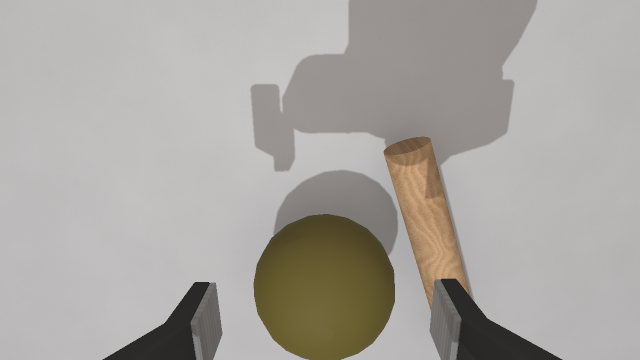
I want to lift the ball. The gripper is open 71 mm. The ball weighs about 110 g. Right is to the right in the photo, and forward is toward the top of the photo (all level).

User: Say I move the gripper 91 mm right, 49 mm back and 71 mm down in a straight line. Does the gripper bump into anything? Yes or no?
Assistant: Yes
